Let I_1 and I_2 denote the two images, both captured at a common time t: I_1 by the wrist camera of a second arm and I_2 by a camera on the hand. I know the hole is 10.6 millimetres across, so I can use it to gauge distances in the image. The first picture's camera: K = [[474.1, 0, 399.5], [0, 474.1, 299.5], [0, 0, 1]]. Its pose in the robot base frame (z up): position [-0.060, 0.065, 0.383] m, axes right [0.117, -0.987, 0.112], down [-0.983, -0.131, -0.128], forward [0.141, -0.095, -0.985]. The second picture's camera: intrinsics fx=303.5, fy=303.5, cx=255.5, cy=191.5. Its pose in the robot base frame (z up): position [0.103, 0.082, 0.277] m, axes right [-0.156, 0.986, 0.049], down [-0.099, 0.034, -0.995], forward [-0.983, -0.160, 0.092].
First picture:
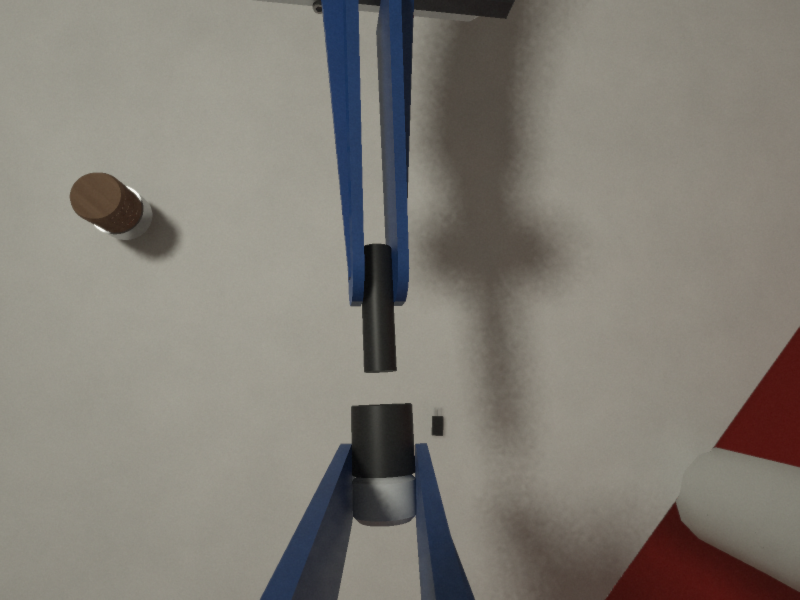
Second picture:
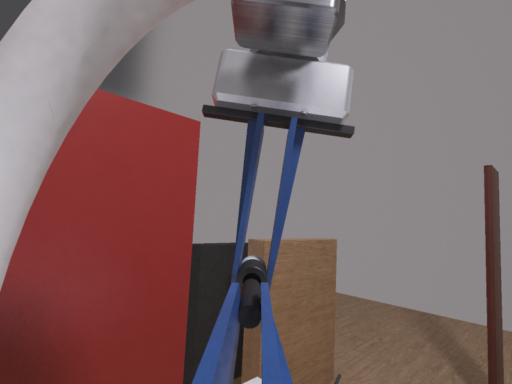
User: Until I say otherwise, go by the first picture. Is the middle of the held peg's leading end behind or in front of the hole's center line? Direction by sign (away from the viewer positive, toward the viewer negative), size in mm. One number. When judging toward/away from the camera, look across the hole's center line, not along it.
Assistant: 0

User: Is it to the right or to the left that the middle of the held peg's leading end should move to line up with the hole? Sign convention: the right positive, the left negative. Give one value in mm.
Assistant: 0

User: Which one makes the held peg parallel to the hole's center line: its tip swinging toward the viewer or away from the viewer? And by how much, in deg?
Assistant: 0.2° toward

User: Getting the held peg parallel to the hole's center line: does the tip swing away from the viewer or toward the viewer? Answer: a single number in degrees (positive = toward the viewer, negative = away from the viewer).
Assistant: 0.2

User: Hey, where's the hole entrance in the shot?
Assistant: (381, 404)

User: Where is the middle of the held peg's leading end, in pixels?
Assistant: (380, 371)

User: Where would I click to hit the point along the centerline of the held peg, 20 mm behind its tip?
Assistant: (377, 305)

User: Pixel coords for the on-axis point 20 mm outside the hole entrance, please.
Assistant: (379, 336)

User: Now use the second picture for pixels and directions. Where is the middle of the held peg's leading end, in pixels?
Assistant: (251, 287)

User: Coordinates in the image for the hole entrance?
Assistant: (251, 282)

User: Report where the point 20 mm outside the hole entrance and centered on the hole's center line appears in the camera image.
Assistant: (250, 294)

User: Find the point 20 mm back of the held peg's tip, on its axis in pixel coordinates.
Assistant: (250, 301)

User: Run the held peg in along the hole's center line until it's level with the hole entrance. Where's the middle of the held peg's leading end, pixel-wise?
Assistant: (251, 282)

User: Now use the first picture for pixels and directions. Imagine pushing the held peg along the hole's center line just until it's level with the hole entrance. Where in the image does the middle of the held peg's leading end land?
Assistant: (381, 404)
